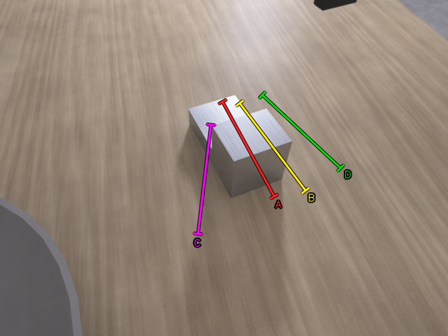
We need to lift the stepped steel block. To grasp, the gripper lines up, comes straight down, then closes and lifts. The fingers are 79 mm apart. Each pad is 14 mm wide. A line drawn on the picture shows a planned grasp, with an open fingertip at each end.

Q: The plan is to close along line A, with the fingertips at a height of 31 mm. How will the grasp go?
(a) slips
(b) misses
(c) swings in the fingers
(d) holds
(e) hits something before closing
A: d
